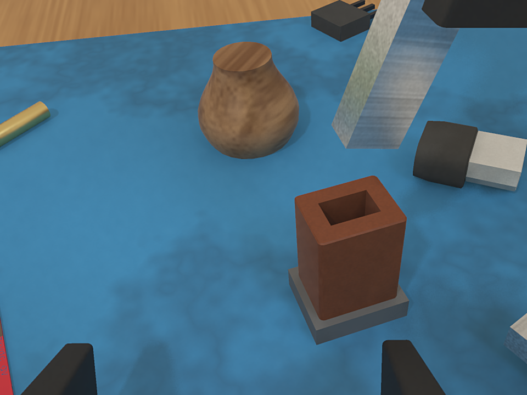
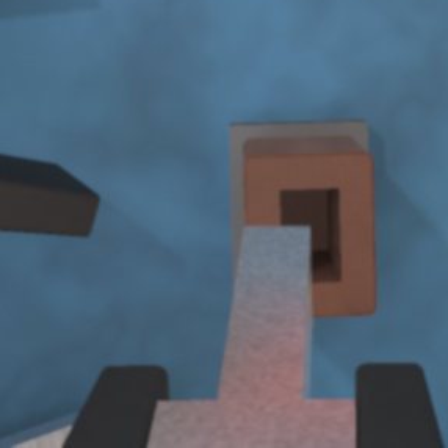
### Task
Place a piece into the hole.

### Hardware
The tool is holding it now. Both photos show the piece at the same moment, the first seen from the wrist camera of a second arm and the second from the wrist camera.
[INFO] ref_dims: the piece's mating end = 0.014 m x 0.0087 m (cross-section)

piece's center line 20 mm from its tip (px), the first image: [398, 61]

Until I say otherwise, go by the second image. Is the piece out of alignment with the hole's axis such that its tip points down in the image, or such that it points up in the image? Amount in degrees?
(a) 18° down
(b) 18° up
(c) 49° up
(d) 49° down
b

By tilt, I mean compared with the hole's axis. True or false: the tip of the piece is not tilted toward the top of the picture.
False
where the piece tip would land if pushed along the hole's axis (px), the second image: [273, 241]
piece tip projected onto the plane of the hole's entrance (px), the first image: [360, 220]
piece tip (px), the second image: [278, 274]
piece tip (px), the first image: [364, 136]
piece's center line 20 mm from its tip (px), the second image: [271, 355]
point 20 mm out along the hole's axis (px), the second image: [318, 257]
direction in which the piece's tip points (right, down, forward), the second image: [0.01, -0.30, 0.95]
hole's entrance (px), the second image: [310, 236]
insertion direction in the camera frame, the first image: [0.08, 0.73, 0.68]

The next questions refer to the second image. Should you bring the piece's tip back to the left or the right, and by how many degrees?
The left, 4°

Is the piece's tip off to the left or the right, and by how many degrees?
The right, 4°

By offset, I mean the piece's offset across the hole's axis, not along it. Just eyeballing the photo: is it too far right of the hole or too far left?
It's too far left.

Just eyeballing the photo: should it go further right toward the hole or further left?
It should go further right.
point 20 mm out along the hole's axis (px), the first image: [351, 149]
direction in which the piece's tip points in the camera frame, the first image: [-0.24, 0.72, 0.65]
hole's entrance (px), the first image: [349, 207]

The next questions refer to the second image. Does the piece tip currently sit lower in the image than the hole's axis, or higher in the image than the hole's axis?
lower

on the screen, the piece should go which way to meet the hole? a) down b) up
b

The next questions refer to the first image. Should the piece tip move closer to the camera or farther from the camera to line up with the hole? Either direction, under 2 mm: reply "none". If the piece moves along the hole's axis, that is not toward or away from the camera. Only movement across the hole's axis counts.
farther

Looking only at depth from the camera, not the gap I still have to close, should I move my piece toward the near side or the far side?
Toward the far side.
